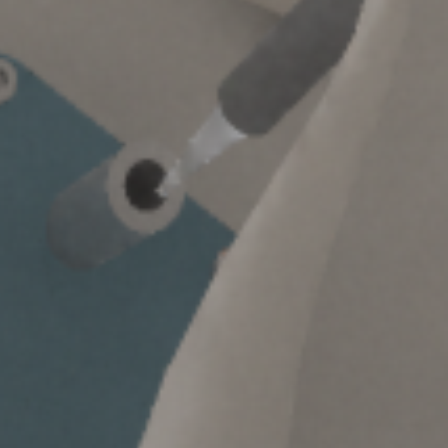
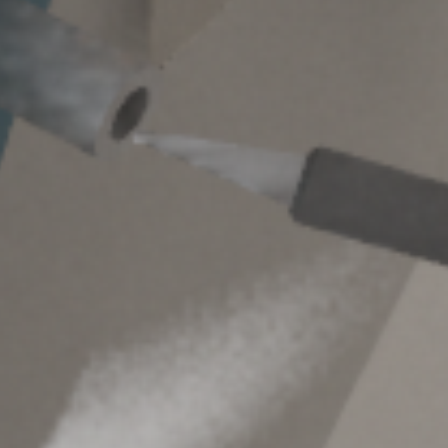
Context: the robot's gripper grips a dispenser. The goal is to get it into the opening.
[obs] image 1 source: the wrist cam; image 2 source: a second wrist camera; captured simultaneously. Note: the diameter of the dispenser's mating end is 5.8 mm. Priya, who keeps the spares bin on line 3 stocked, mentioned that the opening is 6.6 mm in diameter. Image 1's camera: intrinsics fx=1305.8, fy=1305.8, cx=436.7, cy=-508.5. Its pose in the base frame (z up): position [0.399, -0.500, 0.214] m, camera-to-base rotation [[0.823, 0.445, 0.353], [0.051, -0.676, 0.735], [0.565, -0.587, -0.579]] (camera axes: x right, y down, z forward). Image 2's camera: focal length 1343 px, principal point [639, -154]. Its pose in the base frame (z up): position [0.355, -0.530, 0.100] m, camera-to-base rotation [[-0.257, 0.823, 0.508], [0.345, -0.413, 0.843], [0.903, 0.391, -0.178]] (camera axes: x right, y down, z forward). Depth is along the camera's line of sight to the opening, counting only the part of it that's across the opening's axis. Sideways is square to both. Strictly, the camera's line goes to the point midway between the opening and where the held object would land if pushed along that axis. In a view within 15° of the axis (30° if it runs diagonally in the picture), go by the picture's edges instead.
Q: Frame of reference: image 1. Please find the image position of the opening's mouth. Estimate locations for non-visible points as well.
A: [146, 185]
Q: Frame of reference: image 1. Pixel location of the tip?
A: [160, 191]
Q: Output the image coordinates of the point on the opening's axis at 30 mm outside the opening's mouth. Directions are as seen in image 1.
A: [254, 116]
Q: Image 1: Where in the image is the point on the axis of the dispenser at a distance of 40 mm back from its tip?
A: [338, 10]
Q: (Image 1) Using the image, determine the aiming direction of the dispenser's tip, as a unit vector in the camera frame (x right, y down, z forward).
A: [-0.62, 0.73, 0.29]
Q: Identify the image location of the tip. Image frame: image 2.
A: [134, 133]
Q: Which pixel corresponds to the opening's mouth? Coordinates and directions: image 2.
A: [130, 113]
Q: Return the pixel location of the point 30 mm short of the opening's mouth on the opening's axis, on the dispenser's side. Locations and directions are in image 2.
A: [362, 233]
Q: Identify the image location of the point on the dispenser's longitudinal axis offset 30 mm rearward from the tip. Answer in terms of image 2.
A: [393, 208]
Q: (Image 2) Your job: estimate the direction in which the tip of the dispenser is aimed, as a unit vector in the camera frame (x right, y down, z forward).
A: [-0.94, -0.31, -0.13]
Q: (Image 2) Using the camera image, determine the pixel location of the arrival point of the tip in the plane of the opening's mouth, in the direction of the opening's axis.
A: [124, 128]
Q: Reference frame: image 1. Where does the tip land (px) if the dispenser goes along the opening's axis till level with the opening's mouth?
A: [156, 194]
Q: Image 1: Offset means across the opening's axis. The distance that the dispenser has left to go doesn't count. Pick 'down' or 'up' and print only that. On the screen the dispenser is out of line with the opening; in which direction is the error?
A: down
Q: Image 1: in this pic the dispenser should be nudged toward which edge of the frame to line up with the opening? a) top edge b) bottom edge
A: a
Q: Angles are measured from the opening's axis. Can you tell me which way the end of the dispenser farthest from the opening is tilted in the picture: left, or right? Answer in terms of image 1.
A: Right
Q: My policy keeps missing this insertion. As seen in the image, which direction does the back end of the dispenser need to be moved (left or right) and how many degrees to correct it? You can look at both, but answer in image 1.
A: Left, 6 degrees
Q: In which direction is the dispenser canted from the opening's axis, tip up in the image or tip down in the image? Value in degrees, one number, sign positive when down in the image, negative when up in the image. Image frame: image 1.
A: +18
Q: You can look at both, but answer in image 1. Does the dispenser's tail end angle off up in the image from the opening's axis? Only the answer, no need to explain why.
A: Yes
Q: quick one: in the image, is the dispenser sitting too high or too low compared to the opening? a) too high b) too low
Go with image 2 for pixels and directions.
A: b
